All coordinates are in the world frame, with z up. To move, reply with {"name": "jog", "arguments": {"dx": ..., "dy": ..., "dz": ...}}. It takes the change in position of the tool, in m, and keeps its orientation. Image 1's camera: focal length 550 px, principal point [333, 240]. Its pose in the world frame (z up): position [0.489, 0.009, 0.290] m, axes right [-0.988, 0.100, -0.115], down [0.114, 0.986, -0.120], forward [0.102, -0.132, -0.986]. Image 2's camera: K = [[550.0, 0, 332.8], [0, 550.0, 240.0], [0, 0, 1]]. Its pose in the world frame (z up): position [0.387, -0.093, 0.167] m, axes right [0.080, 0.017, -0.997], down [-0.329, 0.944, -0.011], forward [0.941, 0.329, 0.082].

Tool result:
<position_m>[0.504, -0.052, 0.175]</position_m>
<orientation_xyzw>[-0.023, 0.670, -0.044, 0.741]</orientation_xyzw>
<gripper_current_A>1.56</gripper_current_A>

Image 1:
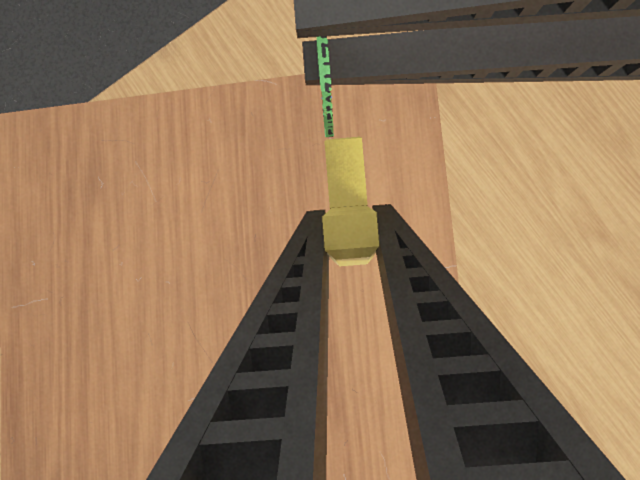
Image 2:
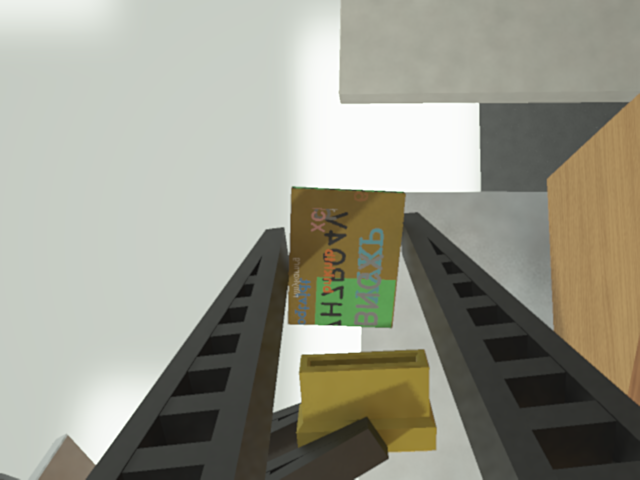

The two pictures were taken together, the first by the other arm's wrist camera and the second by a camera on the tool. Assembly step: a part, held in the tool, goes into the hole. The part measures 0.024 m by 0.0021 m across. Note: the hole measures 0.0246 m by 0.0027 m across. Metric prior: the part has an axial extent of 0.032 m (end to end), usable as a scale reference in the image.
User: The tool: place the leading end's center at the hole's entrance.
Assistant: {"name": "jog", "arguments": {"dx": -0.002, "dy": 0.008, "dz": -0.005}}
